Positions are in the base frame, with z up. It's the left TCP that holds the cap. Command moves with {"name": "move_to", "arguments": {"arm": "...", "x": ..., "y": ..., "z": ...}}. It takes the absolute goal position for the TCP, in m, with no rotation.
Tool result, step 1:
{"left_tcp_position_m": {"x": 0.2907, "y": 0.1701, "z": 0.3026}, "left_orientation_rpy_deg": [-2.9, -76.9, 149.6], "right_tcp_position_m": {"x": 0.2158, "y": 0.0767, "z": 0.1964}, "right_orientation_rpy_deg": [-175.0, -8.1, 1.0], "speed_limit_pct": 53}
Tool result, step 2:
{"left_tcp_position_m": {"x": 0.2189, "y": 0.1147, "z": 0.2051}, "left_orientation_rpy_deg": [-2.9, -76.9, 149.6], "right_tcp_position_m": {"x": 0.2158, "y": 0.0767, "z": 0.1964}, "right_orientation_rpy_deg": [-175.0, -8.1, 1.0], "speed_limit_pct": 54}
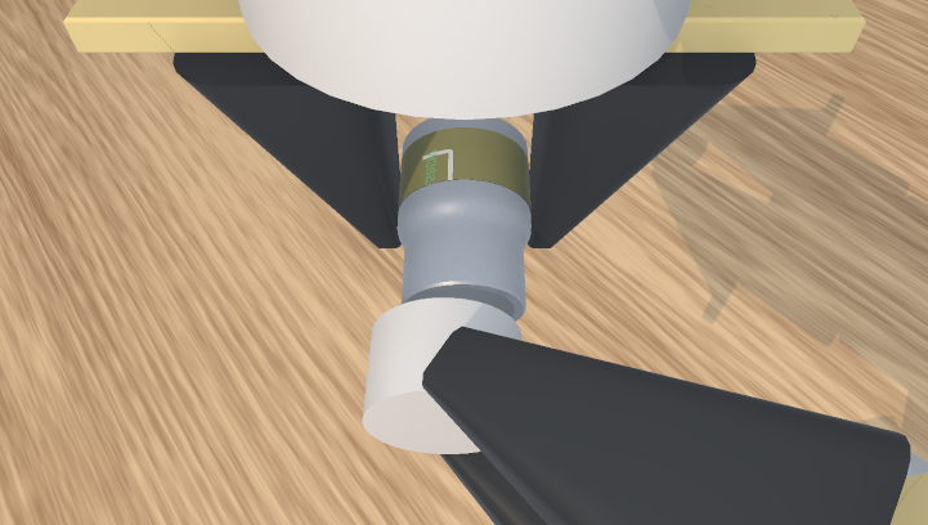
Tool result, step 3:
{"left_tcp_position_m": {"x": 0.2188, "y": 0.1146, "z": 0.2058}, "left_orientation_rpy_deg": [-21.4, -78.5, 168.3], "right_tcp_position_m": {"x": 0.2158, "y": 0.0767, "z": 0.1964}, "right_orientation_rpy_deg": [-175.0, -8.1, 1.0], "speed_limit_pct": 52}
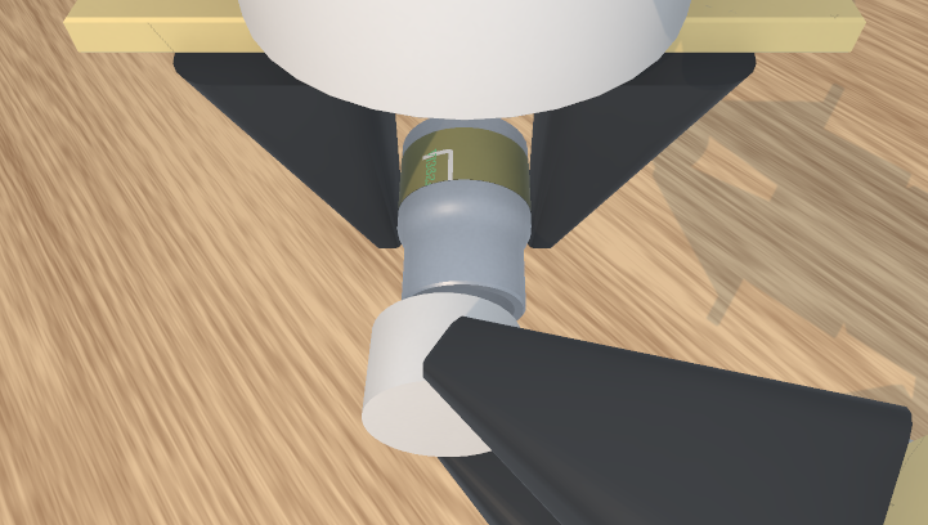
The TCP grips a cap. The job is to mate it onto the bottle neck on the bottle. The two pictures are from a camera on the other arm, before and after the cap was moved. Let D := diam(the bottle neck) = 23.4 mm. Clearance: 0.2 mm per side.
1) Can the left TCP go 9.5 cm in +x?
{"name": "move_to", "arguments": {"arm": "left", "x": 0.3138, "y": 0.1146, "z": 0.2058}}
